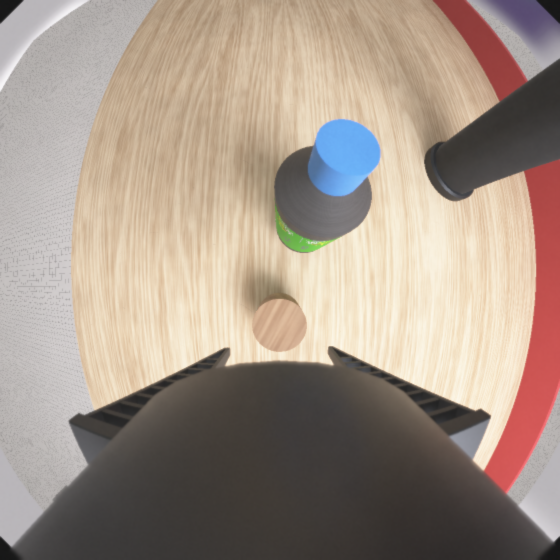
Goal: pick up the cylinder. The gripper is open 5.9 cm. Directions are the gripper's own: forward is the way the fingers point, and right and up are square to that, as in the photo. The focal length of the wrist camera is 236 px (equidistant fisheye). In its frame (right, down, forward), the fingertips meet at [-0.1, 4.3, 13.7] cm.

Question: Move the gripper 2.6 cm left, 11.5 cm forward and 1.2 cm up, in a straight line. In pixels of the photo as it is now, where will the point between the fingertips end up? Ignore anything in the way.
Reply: [254, 304]

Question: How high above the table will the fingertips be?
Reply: 1.5 cm

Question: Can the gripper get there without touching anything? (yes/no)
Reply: no

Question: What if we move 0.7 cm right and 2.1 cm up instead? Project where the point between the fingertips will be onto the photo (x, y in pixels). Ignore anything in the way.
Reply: [290, 317]

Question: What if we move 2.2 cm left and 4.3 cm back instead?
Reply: [229, 383]

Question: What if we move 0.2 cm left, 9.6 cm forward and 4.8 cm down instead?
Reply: [277, 364]

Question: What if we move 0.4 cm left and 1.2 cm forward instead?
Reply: [273, 345]
